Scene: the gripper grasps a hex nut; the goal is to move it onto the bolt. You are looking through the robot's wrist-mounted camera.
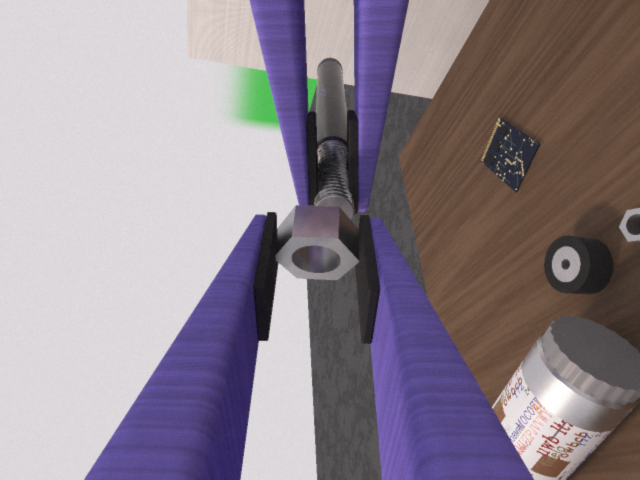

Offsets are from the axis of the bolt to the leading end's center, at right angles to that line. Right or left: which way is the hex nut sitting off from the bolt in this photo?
left

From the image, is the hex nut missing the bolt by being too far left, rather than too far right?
Yes

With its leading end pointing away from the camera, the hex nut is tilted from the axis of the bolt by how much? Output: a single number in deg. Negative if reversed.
-16.7

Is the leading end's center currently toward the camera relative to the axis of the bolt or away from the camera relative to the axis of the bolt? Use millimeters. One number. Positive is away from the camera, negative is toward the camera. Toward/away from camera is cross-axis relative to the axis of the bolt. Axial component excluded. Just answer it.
-1.0

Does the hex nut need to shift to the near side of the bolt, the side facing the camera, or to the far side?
far

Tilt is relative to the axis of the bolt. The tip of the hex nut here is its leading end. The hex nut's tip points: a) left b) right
b

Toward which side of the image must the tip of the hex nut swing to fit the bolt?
Left

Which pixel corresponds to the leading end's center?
(318, 228)

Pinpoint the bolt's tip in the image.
(334, 213)

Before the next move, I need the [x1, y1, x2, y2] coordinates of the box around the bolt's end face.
[314, 195, 354, 229]

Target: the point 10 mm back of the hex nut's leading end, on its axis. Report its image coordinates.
(316, 259)

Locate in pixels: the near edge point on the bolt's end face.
(334, 195)

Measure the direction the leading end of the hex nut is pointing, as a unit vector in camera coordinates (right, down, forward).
[0.06, -0.81, 0.59]

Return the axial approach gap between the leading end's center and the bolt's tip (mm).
9.0 mm

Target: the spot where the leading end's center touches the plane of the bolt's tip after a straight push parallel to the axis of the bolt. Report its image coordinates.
(319, 210)
